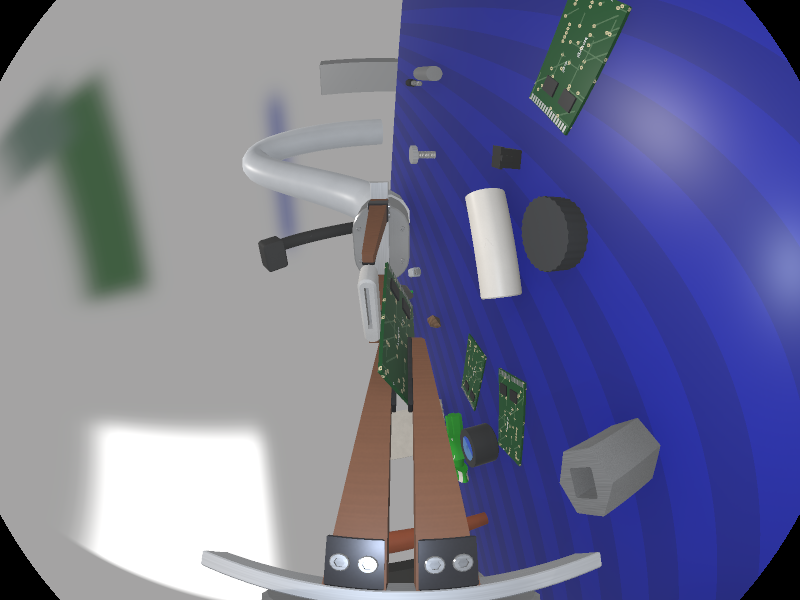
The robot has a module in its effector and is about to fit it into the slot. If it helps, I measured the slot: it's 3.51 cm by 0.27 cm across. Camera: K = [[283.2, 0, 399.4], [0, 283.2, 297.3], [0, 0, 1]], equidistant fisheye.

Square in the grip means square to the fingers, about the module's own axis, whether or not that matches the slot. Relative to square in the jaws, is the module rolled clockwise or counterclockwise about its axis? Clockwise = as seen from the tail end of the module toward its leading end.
counterclockwise
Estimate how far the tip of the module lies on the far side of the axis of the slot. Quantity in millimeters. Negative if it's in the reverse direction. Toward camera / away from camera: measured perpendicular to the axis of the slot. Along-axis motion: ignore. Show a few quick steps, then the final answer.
Leading end at (399, 285), slot at (368, 310)
Gap along the axis ≈ 4.2 mm
Pushed straight in, it lands at (399, 281)
Its miss has a component of 31.1 px closer to the camera
Scale that way ≈ 1.28 px/mm
Offset = 31.1 / 1.28 = 24.3 mm
Answer: -24.3
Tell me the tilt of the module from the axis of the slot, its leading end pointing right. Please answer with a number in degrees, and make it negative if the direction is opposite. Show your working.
Leading end at (399, 285)
50 mm back along its center line: (399, 358)
If it were straight, that would be at (399, 360)
The difference has a component of 0.5 px right
At about 2.35 px/mm, that's 0.5 / 2.35 = 0.2 mm
Its tail end leans asin(0.2 / 50) = 0° that way
Answer: 0
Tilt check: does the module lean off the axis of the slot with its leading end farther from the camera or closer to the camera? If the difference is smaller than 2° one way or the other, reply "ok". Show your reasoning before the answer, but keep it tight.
Leading end at (399, 285)
50 mm back along its center line: (399, 358)
If it were straight, that would be at (399, 360)
The difference has a component of 1.4 px closer to the camera
At about 1.39 px/mm, that's 1.4 / 1.39 = 1.0 mm
Its tail end leans asin(1.0 / 50) = 1° that way, so its leading end points farther from the camera
Answer: ok
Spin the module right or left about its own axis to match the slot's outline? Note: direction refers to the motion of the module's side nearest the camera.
right
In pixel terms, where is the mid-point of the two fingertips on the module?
(402, 341)
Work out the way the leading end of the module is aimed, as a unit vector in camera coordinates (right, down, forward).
[0.00, -0.65, 0.76]
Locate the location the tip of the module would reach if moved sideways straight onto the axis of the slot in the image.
(368, 314)
